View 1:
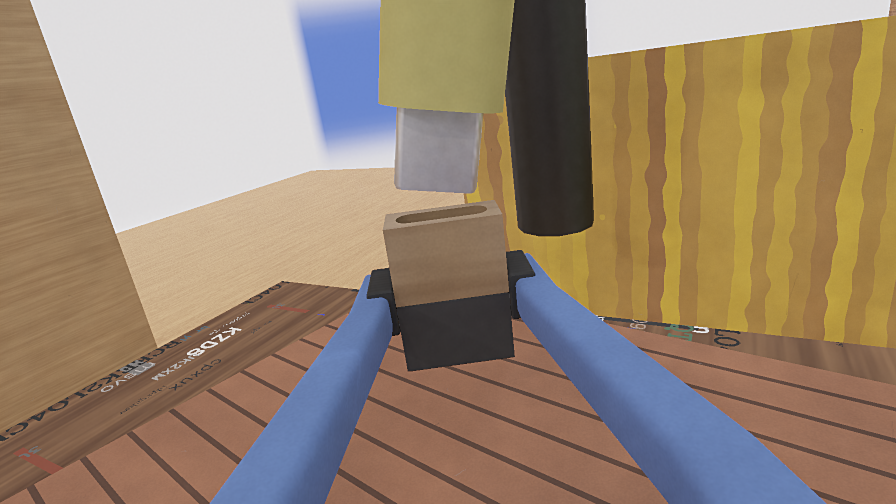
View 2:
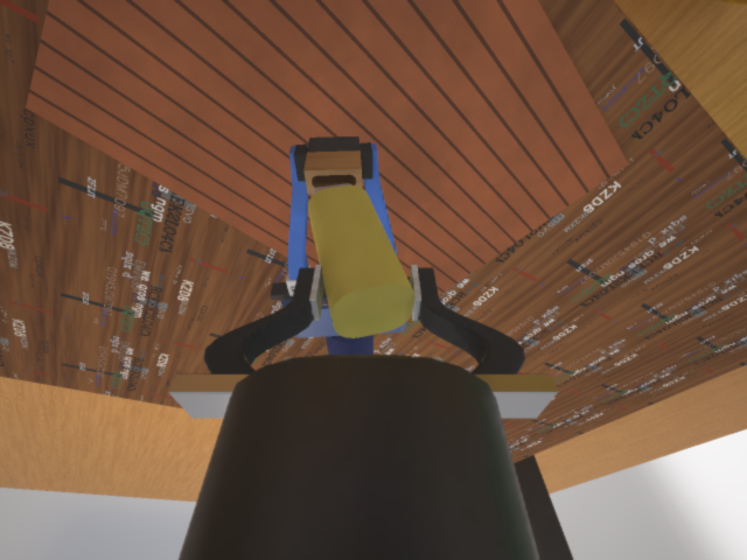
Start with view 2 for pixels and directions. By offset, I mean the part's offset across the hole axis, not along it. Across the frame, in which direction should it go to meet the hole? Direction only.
right
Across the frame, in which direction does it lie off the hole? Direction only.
left
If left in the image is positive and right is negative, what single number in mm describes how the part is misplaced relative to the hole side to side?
+1 mm
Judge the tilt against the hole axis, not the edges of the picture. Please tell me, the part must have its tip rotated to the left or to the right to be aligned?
To the right.
